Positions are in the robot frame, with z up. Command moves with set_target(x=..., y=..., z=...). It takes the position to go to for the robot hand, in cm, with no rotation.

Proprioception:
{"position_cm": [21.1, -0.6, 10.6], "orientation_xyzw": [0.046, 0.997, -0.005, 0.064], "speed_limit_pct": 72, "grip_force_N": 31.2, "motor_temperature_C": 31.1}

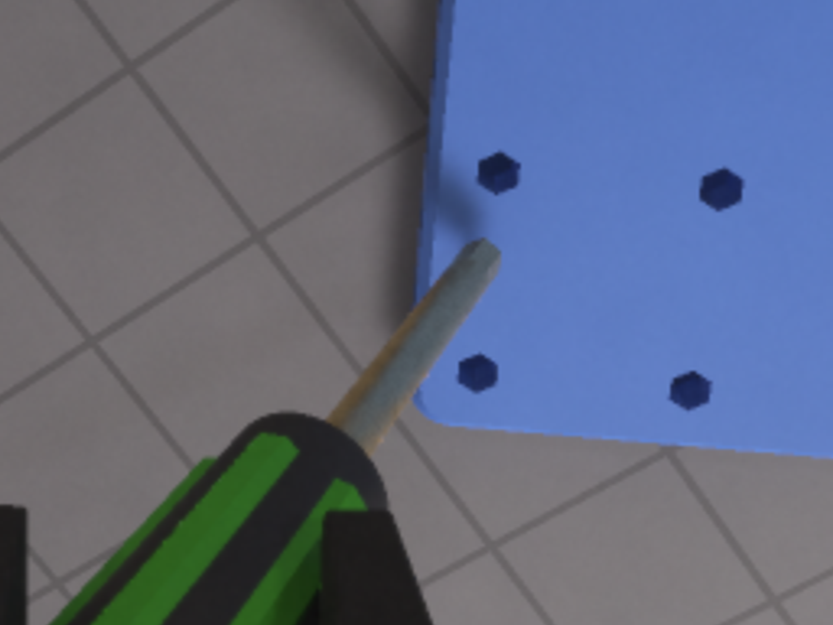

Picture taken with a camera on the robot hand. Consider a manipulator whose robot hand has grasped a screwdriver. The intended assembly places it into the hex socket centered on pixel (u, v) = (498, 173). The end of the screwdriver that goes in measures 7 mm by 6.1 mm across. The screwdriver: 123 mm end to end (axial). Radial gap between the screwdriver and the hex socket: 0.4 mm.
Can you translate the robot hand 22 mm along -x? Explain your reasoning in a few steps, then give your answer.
Now at [21.1, -0.6, 10.6]
Move by [-2.2, 0.0, 0.0]
x: 21.1 - 2.2 = 18.9
y: -0.6 + 0.0 = -0.6
z: 10.6 + 0.0 = 10.6
So: set_target(x=18.9, y=-0.6, z=10.6)
